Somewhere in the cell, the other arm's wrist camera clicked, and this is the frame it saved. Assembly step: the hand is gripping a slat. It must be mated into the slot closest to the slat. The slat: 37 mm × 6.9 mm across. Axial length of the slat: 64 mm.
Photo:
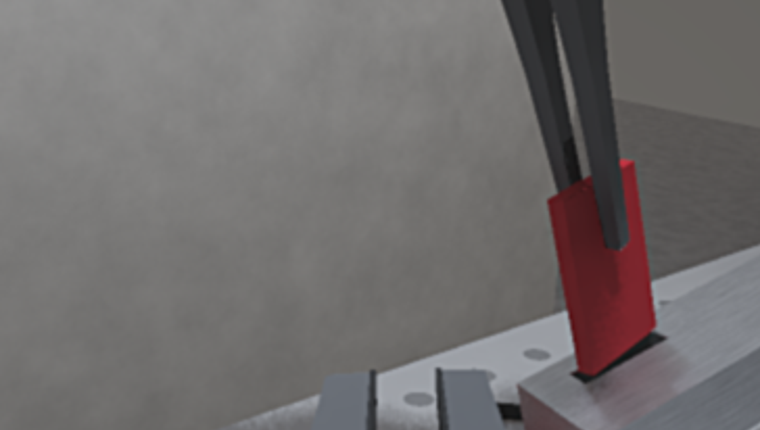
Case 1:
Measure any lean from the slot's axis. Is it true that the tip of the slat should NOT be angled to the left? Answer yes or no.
no
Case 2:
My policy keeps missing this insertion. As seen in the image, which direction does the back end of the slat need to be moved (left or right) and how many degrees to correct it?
Right, 2 degrees
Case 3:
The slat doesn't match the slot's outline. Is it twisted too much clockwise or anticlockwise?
anticlockwise
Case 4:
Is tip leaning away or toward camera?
toward
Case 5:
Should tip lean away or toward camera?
away
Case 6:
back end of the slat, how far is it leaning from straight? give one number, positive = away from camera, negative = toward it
+4°
